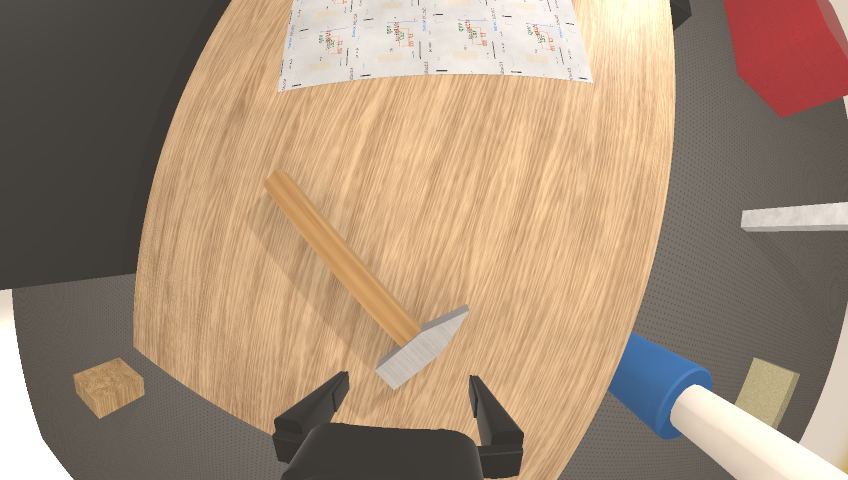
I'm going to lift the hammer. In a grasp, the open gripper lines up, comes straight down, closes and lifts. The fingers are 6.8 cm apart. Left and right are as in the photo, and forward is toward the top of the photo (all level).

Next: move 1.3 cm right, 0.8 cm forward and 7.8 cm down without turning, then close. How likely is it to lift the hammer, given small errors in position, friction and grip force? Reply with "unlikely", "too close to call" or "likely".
unlikely

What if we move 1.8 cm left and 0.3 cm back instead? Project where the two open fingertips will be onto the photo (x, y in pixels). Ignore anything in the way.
[319, 381] and [436, 389]

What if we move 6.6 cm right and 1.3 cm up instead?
[468, 394] and [586, 383]
